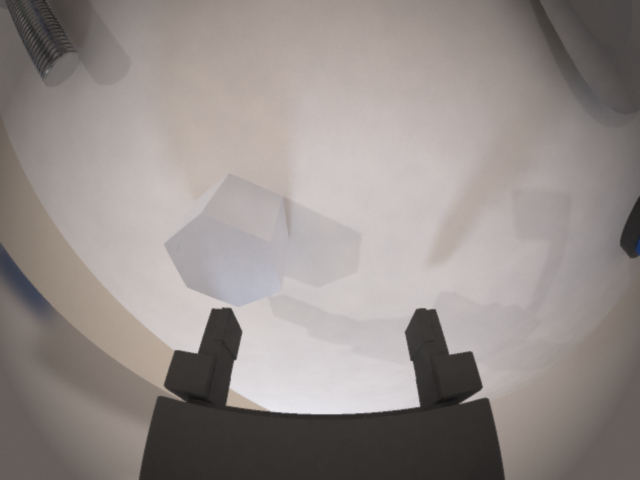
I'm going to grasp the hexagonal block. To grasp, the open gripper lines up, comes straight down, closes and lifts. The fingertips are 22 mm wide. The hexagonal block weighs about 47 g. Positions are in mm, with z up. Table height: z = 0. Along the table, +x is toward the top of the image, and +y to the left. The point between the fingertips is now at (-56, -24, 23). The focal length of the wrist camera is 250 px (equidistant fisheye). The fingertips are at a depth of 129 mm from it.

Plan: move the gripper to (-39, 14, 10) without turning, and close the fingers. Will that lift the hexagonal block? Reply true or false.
false

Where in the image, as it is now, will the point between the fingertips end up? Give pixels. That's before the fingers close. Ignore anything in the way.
(251, 283)

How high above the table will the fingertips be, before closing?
10 mm

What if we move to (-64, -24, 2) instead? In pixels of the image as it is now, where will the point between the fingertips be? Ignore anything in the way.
(323, 302)

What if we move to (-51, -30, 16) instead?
(334, 308)

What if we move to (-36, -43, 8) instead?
(360, 278)
